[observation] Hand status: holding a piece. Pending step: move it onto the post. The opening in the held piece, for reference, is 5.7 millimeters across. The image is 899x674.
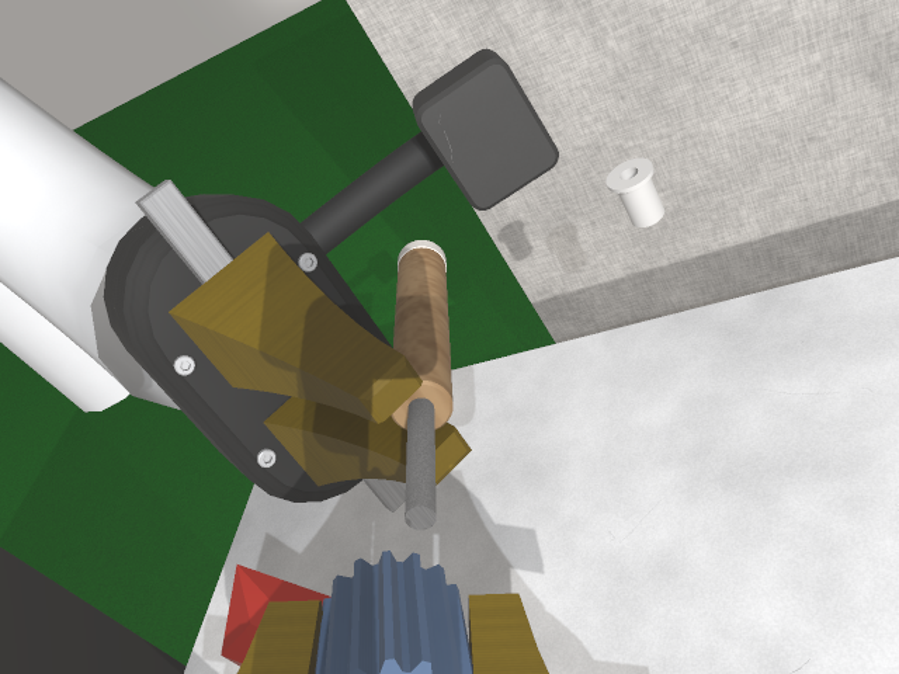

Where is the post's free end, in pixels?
[420, 518]

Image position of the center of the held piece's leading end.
[392, 613]

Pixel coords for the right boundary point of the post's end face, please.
[436, 518]

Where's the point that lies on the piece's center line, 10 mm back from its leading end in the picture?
[394, 657]

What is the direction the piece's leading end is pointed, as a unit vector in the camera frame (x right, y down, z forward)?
[-0.09, -0.26, 0.96]

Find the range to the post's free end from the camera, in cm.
13.9 cm

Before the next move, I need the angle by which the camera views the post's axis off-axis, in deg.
42°

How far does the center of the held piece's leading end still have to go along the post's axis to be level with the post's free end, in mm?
20.1 mm

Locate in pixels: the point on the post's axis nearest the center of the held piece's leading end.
[420, 614]

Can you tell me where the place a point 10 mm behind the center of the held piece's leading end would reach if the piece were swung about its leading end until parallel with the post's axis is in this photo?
[390, 673]

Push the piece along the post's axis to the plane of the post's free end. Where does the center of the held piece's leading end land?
[396, 517]

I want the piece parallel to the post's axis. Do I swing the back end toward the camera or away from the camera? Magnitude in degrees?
away, 15°

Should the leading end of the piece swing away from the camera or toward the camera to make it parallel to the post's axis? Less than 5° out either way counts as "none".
toward
